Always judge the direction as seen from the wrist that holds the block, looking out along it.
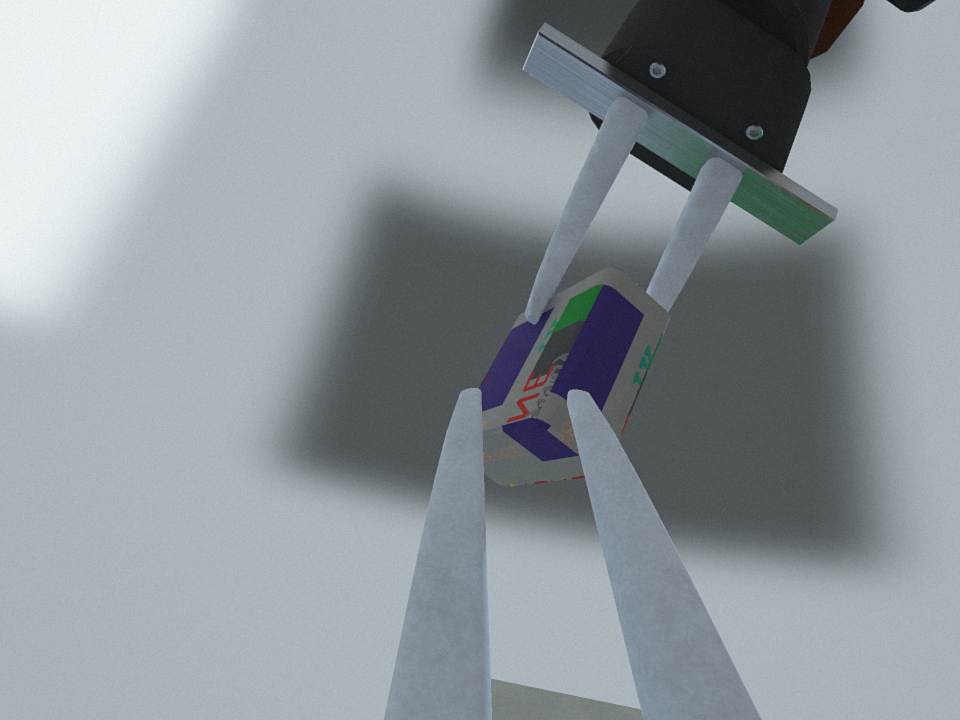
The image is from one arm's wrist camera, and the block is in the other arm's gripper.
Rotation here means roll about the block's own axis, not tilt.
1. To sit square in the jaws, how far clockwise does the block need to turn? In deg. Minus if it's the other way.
14

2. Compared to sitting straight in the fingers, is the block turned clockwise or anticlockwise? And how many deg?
Anticlockwise, 14 deg
